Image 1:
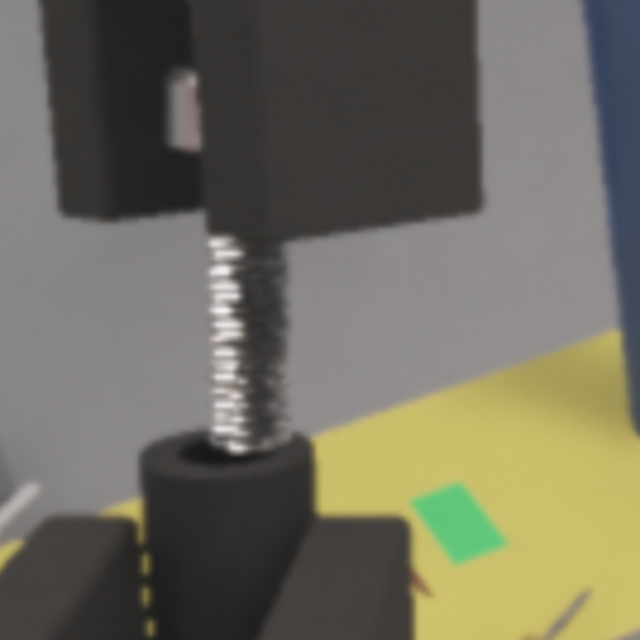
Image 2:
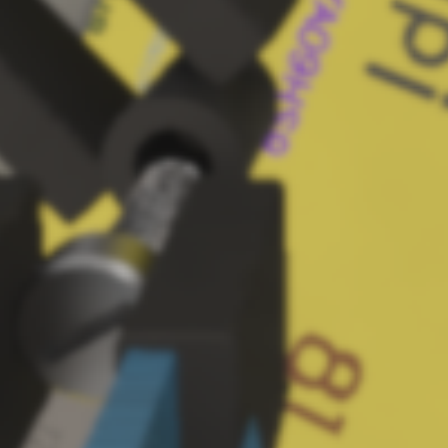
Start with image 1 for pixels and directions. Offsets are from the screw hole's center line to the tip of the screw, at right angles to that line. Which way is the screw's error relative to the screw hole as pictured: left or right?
Right
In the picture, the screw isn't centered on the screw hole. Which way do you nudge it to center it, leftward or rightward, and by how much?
Leftward, 2.3 mm
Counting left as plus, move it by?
2.3 mm
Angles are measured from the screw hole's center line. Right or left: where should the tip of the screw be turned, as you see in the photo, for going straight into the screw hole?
right
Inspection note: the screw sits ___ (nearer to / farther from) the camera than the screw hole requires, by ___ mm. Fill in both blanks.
Farther from, 1.8 mm
